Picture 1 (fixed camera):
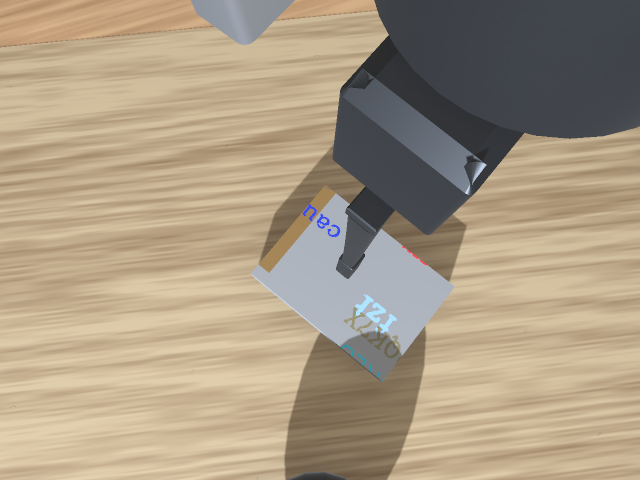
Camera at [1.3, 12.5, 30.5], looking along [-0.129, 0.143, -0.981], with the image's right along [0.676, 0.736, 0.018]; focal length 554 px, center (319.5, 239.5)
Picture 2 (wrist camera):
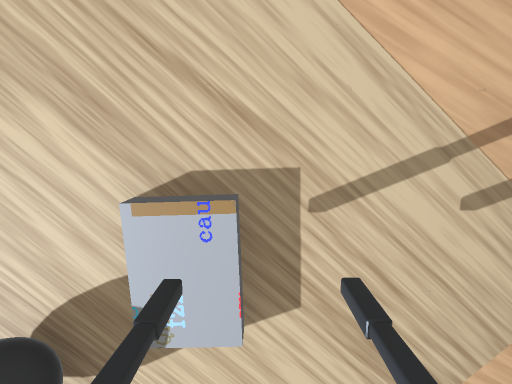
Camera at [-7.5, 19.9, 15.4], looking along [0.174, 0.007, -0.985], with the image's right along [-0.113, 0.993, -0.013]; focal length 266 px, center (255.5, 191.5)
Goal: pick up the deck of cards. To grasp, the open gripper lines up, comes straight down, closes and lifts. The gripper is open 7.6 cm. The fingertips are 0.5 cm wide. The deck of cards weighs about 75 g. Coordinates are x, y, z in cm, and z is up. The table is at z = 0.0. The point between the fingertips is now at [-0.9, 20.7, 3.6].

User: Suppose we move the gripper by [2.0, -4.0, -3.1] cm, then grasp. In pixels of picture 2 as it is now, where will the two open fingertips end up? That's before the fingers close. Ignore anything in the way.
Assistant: [129, 282] and [254, 281]

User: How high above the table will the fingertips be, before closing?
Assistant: 0.5 cm

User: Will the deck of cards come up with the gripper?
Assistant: Yes.
